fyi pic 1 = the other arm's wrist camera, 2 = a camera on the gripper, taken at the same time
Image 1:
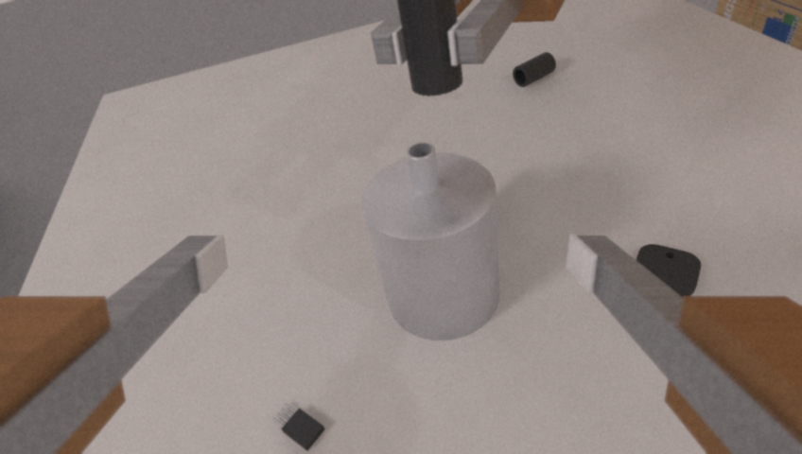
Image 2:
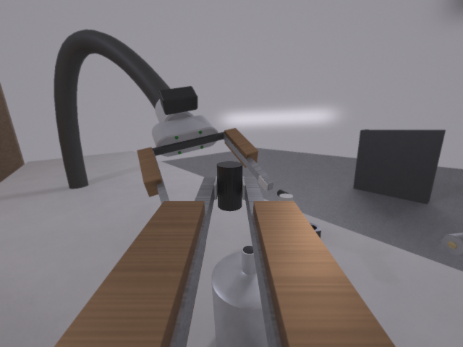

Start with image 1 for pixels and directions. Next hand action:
Tilt the grasped cap's tail end 4 degrees nearer to the camera, pivoting on its bottom. Shift the grasped cap 9.2 mm to the left and 10.7 mm further from the camera. Then guide it straight on.
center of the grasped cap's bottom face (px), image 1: x=437, y=84
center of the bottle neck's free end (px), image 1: x=420, y=150
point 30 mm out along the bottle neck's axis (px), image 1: x=409, y=79
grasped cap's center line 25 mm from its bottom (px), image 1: x=426, y=5
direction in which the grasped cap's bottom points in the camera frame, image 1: [0.17, 0.76, 0.62]
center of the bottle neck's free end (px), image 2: x=249, y=249
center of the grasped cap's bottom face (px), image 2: x=229, y=205
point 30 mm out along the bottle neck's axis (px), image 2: x=248, y=211
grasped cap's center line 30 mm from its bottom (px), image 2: x=229, y=164
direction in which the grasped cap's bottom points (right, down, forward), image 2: [0.00, 0.95, 0.30]
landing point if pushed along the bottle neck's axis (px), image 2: x=231, y=245
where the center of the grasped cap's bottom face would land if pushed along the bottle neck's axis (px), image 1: x=446, y=162
